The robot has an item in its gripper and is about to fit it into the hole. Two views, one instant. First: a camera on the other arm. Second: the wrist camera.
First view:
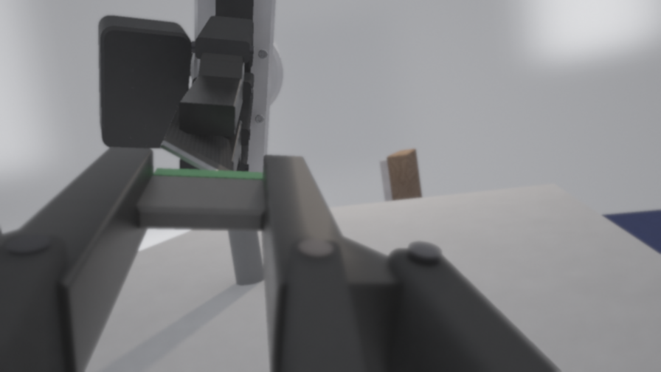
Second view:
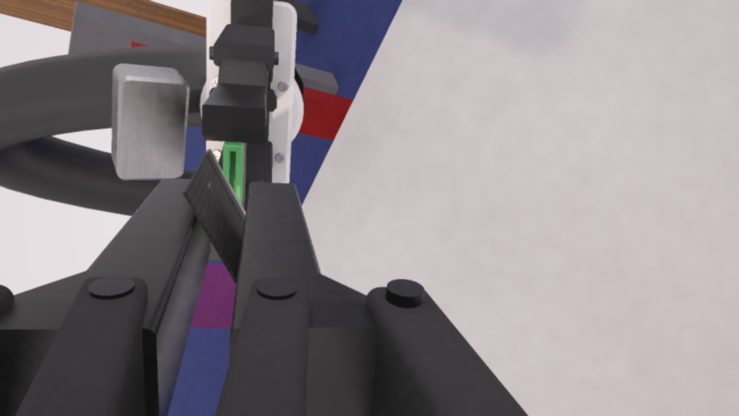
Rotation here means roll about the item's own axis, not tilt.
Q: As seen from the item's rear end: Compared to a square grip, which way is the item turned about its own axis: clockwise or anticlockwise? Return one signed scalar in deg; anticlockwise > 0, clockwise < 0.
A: +29.0

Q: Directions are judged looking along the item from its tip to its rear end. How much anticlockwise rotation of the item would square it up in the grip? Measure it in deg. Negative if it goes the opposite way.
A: +29.0

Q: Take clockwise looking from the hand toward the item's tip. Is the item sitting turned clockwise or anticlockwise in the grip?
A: anticlockwise

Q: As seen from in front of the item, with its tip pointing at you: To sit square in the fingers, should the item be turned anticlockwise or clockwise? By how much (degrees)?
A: 29.0 degrees anticlockwise
